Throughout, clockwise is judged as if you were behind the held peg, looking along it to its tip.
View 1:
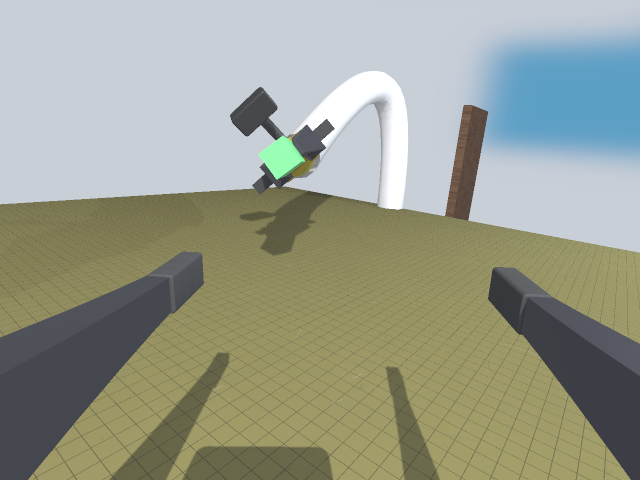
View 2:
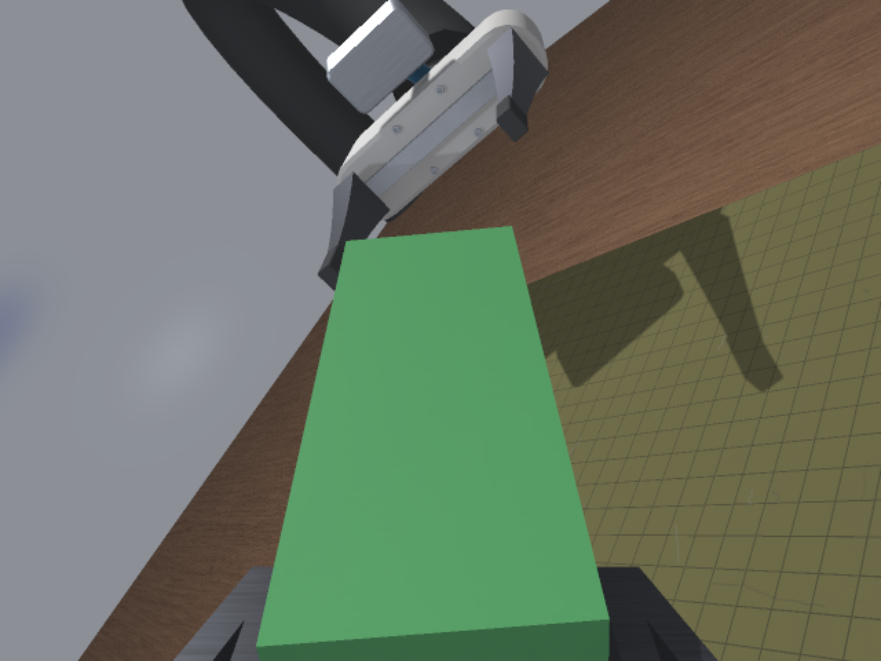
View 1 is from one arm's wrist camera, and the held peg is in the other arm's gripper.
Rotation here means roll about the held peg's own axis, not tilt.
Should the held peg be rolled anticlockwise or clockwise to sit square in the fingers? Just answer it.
clockwise
